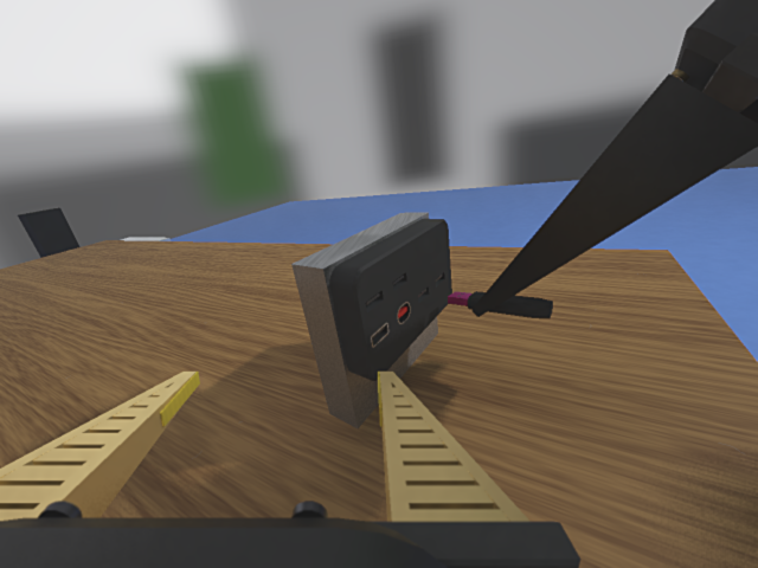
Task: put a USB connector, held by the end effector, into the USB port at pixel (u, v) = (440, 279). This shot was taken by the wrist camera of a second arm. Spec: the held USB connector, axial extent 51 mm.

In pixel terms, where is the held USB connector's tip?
x=451, y=297

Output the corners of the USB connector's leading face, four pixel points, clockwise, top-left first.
x=447, y=296, x=454, y=291, x=455, y=298, x=447, y=303

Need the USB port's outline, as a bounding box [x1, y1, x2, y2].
[435, 271, 444, 287]

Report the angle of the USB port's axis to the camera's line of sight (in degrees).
66°

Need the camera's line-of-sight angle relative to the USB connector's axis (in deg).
70°

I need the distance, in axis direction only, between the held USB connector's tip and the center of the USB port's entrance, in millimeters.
8.3 mm

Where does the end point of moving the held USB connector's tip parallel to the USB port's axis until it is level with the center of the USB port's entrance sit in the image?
x=438, y=295

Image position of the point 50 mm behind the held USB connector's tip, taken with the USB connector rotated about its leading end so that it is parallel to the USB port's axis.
x=548, y=313

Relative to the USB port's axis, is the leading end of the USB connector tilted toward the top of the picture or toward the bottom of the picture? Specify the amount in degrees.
Down, 2°

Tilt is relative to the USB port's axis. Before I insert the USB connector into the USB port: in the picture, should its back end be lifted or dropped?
Dropped

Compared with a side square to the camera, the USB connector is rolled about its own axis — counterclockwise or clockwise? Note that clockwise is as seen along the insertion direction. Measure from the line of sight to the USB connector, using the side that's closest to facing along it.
Counterclockwise

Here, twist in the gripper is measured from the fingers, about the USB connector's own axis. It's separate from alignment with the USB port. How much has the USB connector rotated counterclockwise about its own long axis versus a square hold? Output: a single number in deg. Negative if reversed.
0
